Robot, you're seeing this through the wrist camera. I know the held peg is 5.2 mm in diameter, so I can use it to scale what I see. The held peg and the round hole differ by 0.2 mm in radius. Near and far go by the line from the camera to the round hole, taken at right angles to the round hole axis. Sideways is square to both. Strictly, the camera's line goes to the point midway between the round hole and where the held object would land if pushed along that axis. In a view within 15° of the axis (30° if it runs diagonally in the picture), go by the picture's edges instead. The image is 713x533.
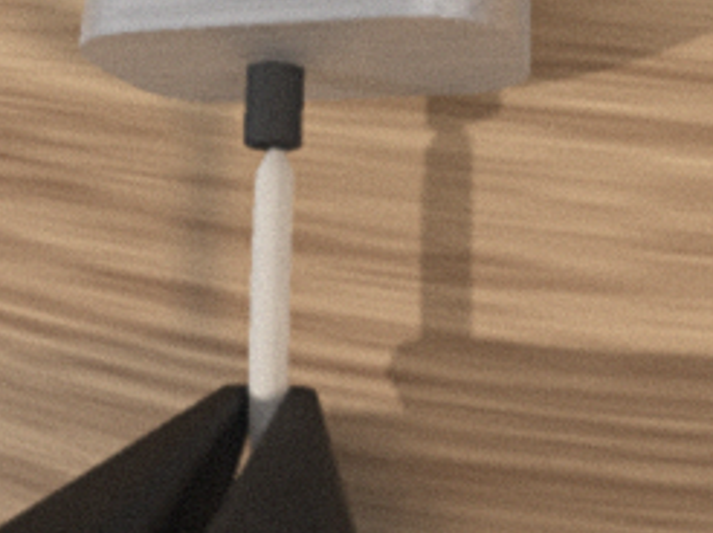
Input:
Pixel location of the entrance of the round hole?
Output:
(272, 147)
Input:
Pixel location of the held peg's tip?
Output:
(276, 151)
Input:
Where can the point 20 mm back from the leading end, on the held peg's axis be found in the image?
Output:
(270, 303)
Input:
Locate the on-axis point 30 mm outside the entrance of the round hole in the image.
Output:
(271, 379)
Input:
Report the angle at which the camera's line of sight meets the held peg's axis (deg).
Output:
80.3
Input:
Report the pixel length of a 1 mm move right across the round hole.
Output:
7.5
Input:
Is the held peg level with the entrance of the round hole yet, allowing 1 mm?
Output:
yes
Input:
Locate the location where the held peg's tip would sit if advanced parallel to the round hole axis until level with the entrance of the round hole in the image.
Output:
(276, 149)
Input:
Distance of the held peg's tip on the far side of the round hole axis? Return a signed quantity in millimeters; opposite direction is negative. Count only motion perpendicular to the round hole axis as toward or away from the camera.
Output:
1.8
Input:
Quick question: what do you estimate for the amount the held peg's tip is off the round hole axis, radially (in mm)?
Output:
1.9
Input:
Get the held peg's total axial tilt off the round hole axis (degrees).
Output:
1.9
